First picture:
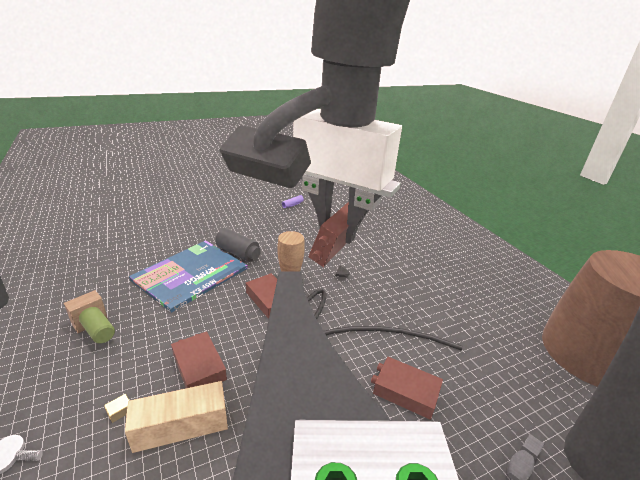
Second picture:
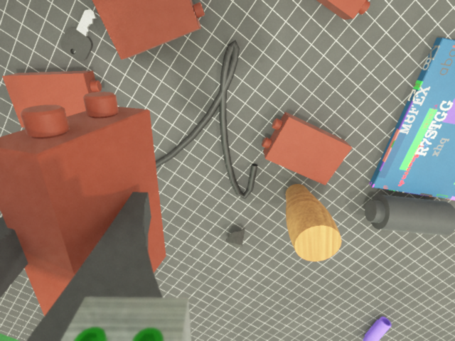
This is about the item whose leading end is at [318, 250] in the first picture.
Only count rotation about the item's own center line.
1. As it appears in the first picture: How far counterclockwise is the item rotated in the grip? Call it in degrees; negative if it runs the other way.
-17

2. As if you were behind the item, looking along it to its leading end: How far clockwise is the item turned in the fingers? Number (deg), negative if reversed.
-17
